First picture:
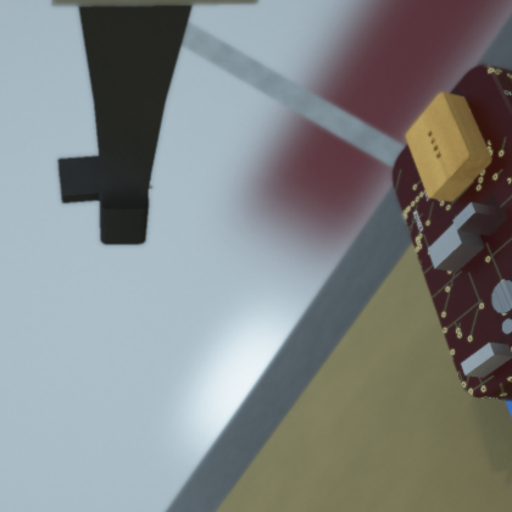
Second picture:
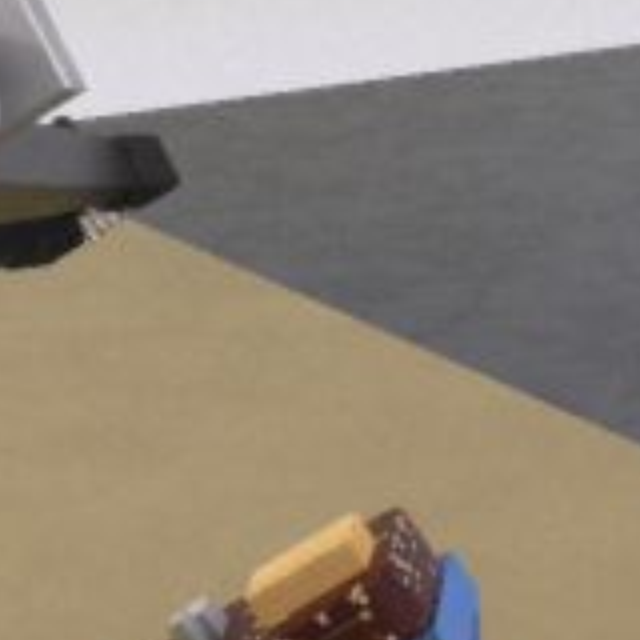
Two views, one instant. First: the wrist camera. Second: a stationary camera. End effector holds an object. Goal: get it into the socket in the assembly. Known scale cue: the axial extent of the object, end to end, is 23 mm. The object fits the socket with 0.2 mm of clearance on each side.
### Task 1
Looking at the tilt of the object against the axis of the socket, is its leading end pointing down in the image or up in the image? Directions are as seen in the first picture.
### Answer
up

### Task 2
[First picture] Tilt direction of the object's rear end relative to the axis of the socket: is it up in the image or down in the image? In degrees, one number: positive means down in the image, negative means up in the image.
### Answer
14

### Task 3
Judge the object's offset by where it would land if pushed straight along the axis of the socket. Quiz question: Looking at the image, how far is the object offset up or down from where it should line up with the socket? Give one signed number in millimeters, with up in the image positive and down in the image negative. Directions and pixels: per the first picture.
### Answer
-19.6 mm

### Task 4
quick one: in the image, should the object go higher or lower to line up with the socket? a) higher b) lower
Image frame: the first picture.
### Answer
a

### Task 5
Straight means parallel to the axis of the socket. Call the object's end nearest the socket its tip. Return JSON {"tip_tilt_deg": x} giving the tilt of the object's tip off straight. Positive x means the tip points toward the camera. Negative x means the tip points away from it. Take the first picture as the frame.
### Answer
{"tip_tilt_deg": 7}

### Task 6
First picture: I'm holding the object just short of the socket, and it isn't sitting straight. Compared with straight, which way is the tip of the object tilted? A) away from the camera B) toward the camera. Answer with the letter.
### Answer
B

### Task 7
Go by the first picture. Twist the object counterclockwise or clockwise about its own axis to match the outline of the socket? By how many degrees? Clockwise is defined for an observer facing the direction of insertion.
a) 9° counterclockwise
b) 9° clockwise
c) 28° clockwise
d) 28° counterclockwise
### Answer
a

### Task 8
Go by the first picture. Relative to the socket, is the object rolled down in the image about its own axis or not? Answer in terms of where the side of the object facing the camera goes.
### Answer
yes

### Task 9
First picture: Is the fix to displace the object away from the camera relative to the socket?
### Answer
No

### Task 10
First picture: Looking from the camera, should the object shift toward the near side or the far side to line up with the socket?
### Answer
Near side
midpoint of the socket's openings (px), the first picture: (433, 144)
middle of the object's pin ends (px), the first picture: (150, 174)
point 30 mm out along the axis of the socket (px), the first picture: (327, 123)
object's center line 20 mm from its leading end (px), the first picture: (71, 180)
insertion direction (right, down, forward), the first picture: [0.96, 0.11, 0.25]
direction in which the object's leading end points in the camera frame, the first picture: [0.99, -0.09, 0.06]
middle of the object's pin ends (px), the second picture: (109, 231)
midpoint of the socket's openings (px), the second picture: (299, 554)
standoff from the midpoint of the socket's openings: 66.8 mm
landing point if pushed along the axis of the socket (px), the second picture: (305, 517)
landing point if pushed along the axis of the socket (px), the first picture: (380, 213)
